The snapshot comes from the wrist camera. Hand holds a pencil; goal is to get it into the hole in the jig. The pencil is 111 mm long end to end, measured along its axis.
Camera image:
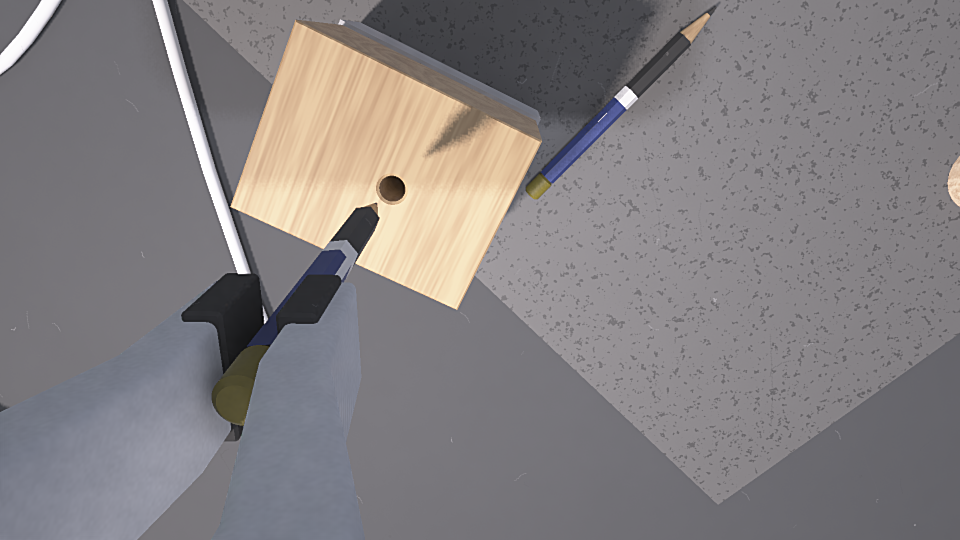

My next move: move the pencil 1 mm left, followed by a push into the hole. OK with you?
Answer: No. That move goes the wrong way. Shift the pencil 1 mm right. Then guide it straight in.
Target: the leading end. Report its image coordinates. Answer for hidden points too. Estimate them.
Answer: [376, 203]
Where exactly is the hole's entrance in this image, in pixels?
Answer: [391, 189]
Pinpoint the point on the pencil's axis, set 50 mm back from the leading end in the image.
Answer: [338, 259]
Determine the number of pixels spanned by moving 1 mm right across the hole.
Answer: 3.0
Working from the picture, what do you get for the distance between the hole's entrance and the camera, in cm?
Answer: 21.7 cm
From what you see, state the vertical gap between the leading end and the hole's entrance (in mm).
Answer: 22 mm
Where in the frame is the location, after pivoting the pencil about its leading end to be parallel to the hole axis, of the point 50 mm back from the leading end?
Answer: [332, 255]
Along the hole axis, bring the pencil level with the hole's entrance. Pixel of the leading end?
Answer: [389, 188]
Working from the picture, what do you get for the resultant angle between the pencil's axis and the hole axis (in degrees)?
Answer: 1.7 degrees
